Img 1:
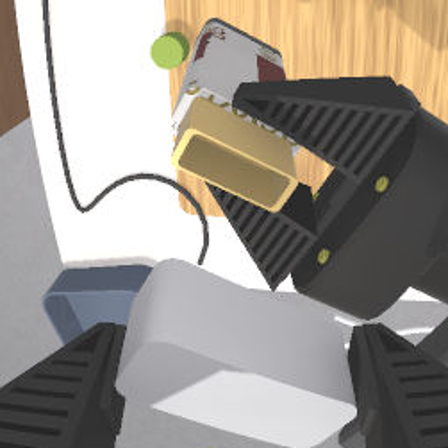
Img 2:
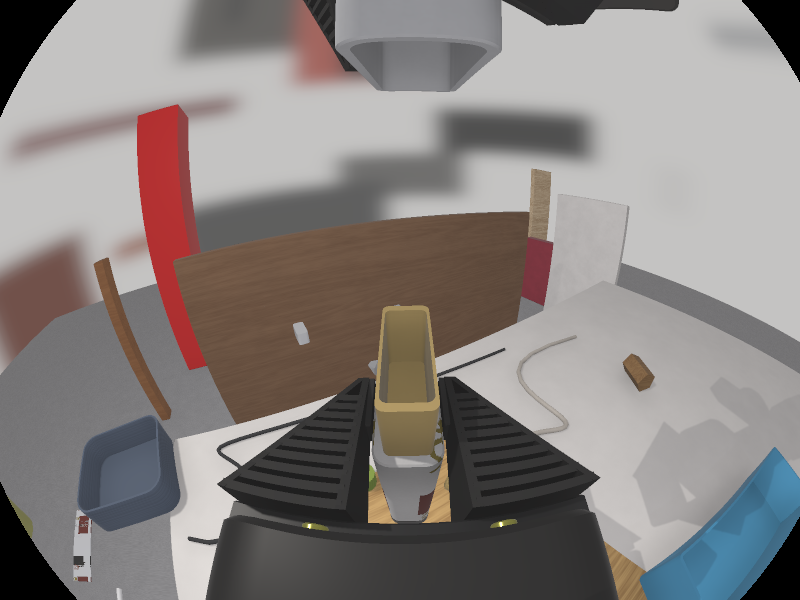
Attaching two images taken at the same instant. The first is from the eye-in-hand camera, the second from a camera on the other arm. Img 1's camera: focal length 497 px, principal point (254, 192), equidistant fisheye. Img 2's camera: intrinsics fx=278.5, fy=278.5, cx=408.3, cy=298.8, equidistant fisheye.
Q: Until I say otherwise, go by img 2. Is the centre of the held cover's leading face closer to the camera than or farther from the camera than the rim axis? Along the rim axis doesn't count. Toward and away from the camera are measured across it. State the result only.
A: closer
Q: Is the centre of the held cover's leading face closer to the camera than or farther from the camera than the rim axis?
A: closer
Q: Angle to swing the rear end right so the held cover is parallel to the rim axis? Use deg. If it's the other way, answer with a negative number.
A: -0.5
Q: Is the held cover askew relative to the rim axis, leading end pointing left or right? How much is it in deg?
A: left, 0.5 degrees
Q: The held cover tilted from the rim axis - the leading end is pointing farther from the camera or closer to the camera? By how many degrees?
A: closer, 0.1 degrees
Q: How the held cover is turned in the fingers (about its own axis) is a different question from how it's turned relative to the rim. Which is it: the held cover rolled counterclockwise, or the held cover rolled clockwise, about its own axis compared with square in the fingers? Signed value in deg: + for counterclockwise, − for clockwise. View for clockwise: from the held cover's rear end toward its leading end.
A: -30.5
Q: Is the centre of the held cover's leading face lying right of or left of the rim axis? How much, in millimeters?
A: right, 2.3 mm
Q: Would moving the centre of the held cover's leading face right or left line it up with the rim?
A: left
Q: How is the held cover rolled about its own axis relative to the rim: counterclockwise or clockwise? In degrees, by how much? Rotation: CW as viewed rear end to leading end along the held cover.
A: clockwise, 2.0 degrees
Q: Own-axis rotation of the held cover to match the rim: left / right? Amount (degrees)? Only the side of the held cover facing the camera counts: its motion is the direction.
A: right, 2.0 degrees
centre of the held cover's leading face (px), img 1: (240, 322)
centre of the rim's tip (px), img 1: (234, 172)
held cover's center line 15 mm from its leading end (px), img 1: (240, 383)
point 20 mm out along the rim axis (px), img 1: (233, 211)
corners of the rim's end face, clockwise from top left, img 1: (188, 126), (300, 180), (276, 214), (167, 163)
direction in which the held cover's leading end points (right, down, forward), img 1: [-0.02, -0.54, 0.84]
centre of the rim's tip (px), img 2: (406, 349)
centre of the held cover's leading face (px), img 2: (417, 74)
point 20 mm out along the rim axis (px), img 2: (405, 281)
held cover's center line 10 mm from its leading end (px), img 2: (417, 23)
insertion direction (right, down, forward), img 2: [0.01, 0.82, 0.57]
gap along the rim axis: 60.7 mm
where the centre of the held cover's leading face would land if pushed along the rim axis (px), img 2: (415, 351)
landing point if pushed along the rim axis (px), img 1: (241, 167)
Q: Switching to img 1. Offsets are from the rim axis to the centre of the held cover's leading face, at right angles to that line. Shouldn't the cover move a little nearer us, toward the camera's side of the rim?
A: No
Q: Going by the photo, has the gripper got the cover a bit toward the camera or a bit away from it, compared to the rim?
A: A bit toward the camera, 1.6 mm.
